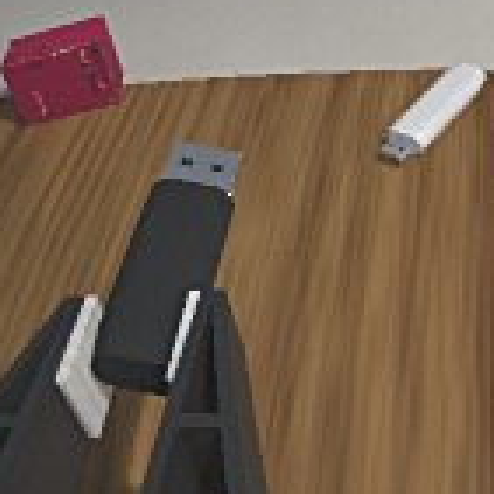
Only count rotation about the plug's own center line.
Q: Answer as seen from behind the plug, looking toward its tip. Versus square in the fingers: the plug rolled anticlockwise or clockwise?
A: Clockwise
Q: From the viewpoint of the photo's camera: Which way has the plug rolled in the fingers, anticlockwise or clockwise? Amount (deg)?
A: 18.6° clockwise
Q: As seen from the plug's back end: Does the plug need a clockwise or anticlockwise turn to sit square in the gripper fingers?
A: Anticlockwise
